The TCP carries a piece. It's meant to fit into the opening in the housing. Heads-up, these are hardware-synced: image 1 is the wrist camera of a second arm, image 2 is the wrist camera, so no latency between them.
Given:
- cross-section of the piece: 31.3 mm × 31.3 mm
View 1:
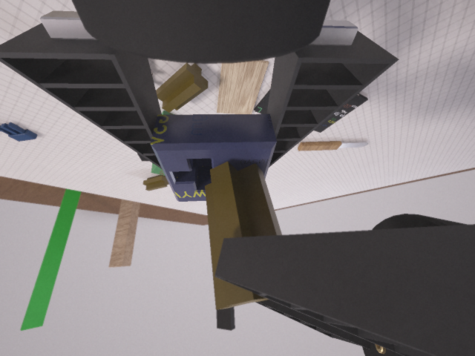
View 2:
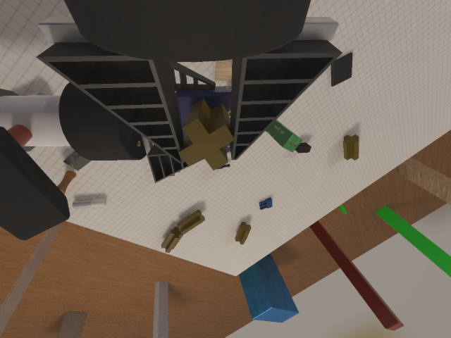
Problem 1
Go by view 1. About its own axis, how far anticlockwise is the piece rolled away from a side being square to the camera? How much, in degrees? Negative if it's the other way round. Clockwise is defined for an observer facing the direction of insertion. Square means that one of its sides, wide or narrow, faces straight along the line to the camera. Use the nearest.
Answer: 22

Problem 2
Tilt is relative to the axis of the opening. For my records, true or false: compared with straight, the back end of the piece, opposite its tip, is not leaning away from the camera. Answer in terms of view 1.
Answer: True

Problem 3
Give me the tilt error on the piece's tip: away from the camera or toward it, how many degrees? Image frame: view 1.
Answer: Away from the camera, 2°
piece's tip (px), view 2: (208, 118)
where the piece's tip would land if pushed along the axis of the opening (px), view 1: (233, 175)
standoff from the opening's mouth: 2 mm

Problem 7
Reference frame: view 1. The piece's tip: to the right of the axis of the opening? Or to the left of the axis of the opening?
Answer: right

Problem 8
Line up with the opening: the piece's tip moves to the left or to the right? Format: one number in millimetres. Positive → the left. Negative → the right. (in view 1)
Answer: 17
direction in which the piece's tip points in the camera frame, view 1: [-0.17, -0.79, 0.58]
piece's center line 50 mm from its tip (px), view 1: (253, 281)

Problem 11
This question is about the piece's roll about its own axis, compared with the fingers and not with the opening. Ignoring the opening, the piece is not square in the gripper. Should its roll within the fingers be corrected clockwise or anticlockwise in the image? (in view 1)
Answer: Clockwise

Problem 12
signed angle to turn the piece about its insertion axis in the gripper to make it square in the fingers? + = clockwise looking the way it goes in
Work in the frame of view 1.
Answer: +30°

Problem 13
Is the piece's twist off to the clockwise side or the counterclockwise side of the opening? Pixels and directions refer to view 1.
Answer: counterclockwise
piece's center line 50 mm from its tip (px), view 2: (206, 141)
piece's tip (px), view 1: (233, 179)
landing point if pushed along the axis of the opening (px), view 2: (208, 117)
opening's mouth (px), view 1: (203, 177)
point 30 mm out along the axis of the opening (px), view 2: (211, 153)
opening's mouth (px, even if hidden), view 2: (210, 135)
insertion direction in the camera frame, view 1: [-0.07, -0.82, 0.57]
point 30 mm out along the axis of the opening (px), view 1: (201, 231)

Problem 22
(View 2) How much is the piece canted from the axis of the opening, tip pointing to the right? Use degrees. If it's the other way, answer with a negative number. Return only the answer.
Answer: 2

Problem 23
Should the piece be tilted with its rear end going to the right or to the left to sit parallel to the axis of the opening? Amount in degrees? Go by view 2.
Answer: right, 2°
